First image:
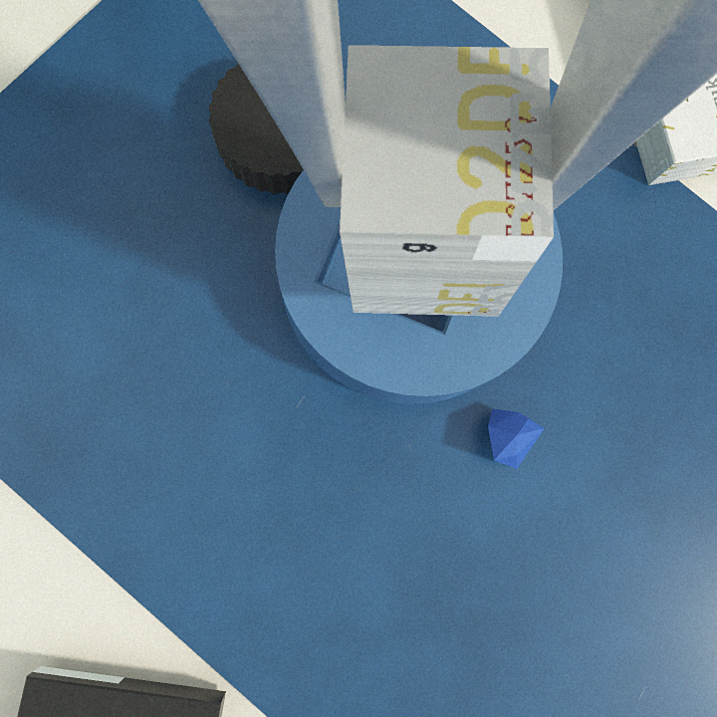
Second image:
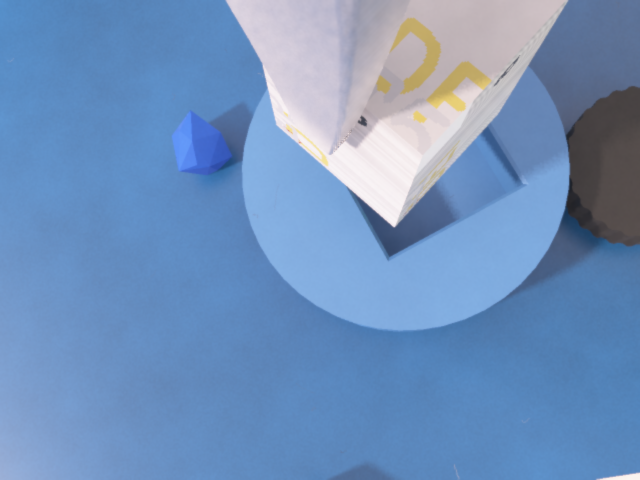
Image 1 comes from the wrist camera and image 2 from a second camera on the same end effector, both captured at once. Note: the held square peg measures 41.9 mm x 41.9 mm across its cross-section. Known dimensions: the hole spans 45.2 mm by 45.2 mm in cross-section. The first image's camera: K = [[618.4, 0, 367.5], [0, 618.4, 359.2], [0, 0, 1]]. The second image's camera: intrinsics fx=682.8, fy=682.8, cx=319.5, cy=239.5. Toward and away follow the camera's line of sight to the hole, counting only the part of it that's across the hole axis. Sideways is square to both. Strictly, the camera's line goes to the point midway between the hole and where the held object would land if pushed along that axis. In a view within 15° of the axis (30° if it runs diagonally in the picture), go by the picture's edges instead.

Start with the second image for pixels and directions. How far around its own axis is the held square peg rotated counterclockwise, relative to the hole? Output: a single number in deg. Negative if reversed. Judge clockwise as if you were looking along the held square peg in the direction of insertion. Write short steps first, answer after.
Across its lower end, its midline runs from (329, 70) to (447, 169)
Matched to the hole, that would run from (349, 55) to (426, 185)
So it's rolled about 19° counterclockwise
Answer: 19

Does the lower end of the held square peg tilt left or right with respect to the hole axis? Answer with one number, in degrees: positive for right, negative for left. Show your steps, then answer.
Lower end at (387, 119)
50 mm back along its center line: (406, 24)
If it were straight, that would be at (384, 37)
The difference has a component of 21.1 px right
At about 5.14 px/mm, that's 21.1 / 5.14 = 4.1 mm
Its top leans asin(4.1 / 50) = 5° that way, so its lower end points left
Answer: -5

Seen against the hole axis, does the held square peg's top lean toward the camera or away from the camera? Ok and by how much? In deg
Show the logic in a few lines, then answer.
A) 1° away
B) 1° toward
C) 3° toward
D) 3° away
Lower end at (387, 119)
50 mm back along its center line: (406, 24)
If it were straight, that would be at (384, 37)
The difference has a component of 13.1 px away from the camera
At about 4.84 px/mm, that's 13.1 / 4.84 = 2.7 mm
Its top leans asin(2.7 / 50) = 3° that way, so its lower end points toward the camera
Answer: D

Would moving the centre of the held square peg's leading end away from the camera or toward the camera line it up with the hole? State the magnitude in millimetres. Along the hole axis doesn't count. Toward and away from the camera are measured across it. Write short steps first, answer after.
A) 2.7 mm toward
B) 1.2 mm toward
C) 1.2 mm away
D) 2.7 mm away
The second image: lower end at (387, 119), hole at (418, 155)
The first image: lower end at (426, 246), hole at (404, 245)
Let g be the gap along the axis, d the offset away from the second image's camera, and s the offset to the right in the second image
s ≈ -9.3 mm
In the second image it looks 8.7 mm out along the axis: 0.27 g + 0.96 d + 0.08 s = 8.7
In the first image it looks 2.3 mm out along the axis: 0.36 g - 0.78 d + 0.51 s = 2.3
Solving: g = 25.4 mm, d = 2.7 mm
Answer: A

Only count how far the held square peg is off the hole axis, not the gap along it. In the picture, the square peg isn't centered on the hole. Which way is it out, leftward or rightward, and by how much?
Leftward, 9.3 mm

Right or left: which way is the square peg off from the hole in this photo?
It's off to the left.
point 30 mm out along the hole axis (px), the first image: (417, 210)
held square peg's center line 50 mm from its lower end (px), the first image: (443, 159)
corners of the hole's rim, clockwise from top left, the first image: (366, 163), (488, 212), (443, 331), (316, 280)
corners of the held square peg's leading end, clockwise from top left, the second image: (380, 18), (498, 113), (394, 227), (276, 124)
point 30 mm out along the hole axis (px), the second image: (422, 124)
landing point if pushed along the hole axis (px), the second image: (388, 146)
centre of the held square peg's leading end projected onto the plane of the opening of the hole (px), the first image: (414, 272)
